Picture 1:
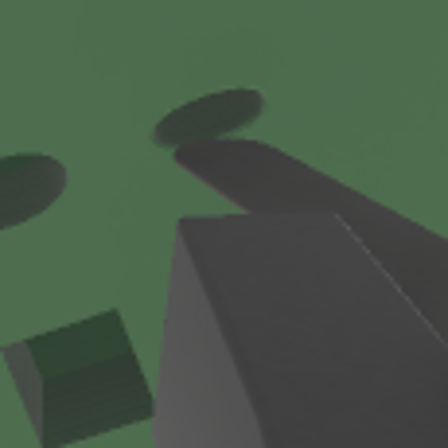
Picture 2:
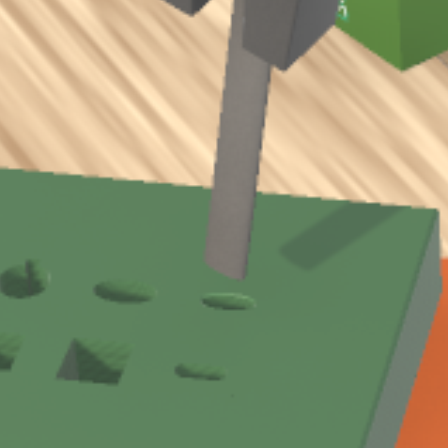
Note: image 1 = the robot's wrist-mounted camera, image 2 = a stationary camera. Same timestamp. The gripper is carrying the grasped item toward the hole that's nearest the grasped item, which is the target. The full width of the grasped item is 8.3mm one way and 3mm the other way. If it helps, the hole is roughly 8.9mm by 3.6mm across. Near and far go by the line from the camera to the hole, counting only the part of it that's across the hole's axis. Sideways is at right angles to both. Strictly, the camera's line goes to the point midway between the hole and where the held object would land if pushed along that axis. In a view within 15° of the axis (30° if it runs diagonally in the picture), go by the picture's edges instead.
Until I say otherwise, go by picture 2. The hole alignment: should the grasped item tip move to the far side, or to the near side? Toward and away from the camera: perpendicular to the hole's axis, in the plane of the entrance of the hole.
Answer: Far side
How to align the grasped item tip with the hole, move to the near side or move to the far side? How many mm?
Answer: Far side, 1.3 mm
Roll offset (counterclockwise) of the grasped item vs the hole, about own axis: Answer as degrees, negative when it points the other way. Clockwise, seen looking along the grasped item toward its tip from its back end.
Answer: -24.2
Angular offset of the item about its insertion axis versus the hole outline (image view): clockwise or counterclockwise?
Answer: clockwise
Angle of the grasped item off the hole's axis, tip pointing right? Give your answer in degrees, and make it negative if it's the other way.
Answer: -9.7
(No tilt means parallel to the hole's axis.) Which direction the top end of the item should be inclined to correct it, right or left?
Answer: It should be inclined to the left.
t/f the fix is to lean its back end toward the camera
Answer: true
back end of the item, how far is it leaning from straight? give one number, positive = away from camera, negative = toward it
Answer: +2.3°
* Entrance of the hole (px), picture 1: (208, 118)
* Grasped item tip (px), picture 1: (227, 157)
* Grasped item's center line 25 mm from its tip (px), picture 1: (310, 207)
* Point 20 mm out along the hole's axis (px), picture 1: (233, 188)
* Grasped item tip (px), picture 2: (224, 269)
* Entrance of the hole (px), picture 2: (228, 301)
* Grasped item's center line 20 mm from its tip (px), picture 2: (236, 167)
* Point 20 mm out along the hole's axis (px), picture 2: (219, 205)
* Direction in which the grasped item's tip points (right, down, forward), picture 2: [-0.17, 0.82, 0.54]
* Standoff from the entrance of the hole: 7.9 mm
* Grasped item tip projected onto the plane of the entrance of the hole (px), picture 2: (228, 306)
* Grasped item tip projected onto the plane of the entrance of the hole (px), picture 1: (218, 131)
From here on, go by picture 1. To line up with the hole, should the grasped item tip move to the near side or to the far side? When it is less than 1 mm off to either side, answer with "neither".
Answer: Near side
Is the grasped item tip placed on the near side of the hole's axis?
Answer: No
